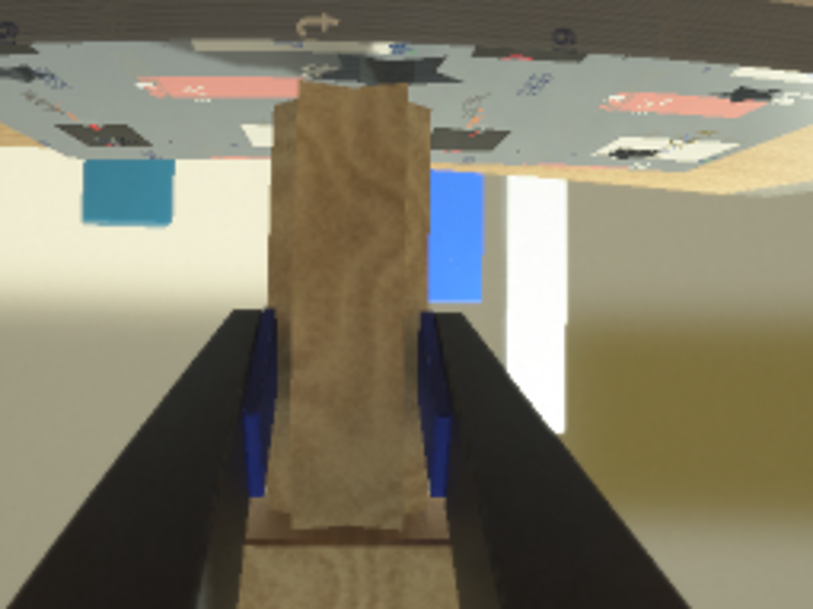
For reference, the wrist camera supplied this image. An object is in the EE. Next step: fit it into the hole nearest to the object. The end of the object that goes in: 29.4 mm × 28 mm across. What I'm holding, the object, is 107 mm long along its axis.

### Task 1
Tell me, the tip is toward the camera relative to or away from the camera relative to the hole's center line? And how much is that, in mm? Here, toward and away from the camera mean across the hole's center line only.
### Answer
Can't tell exactly from this view: somewhere between 5.0 mm toward and 5.0 mm away. A closer look or another angle would help.
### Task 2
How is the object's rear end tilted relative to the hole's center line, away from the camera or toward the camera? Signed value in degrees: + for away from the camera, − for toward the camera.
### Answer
-2
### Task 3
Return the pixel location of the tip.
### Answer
(352, 100)
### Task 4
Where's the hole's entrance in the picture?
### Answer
(388, 73)
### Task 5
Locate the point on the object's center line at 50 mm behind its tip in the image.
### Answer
(347, 380)
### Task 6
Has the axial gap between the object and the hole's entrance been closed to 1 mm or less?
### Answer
No
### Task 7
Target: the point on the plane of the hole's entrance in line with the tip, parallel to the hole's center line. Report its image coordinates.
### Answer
(353, 71)
